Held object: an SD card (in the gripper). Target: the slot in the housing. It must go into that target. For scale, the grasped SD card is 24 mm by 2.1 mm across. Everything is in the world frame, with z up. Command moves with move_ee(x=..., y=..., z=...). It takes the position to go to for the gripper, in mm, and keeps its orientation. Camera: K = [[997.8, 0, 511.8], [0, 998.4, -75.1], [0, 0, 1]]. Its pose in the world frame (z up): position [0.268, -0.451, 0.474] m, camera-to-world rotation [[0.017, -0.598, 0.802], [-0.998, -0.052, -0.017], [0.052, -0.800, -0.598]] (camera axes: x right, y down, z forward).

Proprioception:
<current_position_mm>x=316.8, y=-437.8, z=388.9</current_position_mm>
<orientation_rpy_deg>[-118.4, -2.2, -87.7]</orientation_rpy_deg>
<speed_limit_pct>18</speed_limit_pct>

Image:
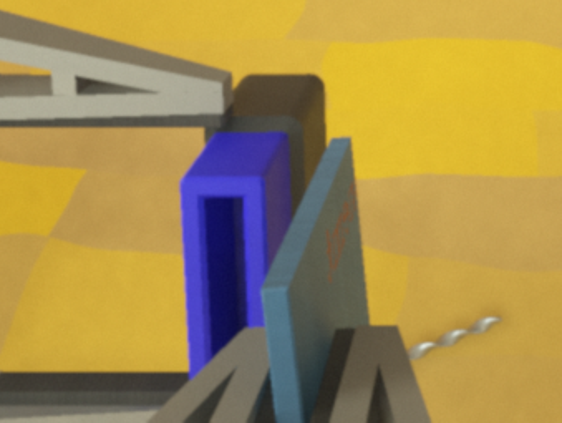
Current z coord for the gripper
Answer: 388.9 mm
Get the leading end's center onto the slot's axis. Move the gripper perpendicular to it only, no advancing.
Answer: move_ee(x=312.2, y=-424.3, z=381.0)
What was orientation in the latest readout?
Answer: [-118.4, -2.2, -87.7]
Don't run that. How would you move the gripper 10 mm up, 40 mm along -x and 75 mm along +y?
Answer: move_ee(x=276.8, y=-362.8, z=398.9)
